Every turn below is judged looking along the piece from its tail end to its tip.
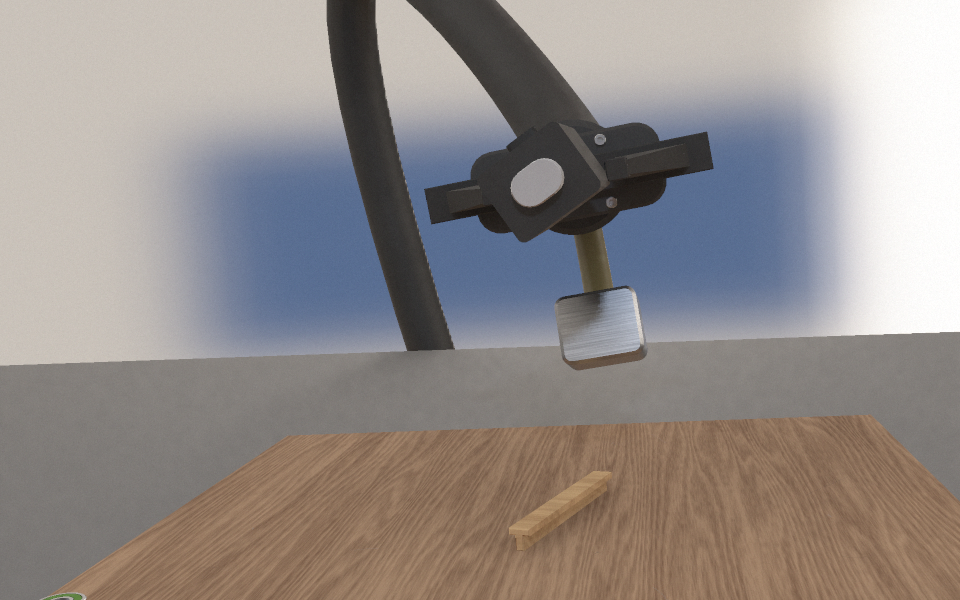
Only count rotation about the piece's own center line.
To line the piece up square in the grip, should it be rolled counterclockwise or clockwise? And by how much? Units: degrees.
counterclockwise, 25°
